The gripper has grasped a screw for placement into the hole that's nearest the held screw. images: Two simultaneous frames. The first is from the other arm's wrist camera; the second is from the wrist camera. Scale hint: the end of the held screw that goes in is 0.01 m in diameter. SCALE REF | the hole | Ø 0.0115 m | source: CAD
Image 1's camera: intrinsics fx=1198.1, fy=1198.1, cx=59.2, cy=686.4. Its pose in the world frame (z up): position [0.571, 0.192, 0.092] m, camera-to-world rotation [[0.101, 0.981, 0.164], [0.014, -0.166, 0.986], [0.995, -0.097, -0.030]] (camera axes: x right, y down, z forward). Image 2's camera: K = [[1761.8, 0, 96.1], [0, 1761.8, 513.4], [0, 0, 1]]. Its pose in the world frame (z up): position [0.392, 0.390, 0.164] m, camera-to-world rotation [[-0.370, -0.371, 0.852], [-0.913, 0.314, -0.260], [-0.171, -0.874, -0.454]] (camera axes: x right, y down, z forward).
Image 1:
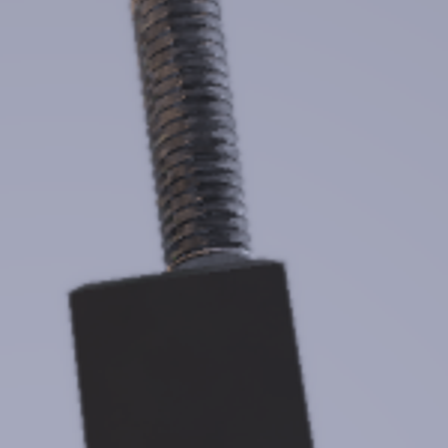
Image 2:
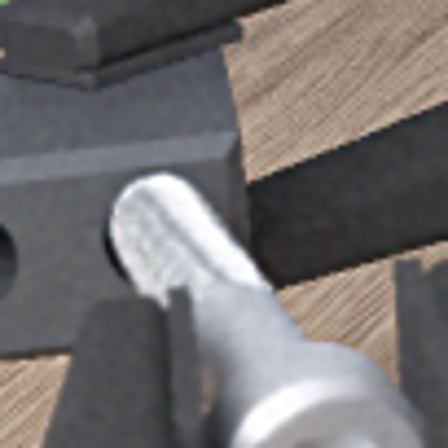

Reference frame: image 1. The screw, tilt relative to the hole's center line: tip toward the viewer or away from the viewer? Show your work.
Tip at (209, 271)
20 mm back along its center line: (186, 95)
If it were straight, that would be at (187, 114)
The difference has a component of 21.8 px toward the viewer
At about 6.06 px/mm, that's 21.8 / 6.06 = 3.6 mm
Its rear end leans asin(3.6 / 20) = 10° that way, so its tip points away from the viewer
Final answer: Away
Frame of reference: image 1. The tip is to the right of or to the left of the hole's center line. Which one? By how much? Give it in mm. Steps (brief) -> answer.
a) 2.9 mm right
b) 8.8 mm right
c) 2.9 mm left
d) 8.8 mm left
Tip at (209, 271), hole at (187, 306)
Gap along the axis ≈ 3.8 mm
Pushed straight in, it lands at (214, 302)
Its miss has a component of 27.2 px to the right
Scale that way ≈ 9.28 px/mm
Offset = 27.2 / 9.28 = 2.9 mm
Final answer: a
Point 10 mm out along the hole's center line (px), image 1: (176, 225)
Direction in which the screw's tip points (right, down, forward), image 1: [0.12, 0.99, -0.05]
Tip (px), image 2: (158, 222)
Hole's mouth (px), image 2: (159, 238)
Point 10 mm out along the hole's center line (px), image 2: (162, 272)
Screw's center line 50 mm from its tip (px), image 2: (294, 428)
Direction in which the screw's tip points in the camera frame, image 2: [-0.17, -0.45, 0.88]
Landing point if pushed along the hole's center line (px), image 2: (157, 210)
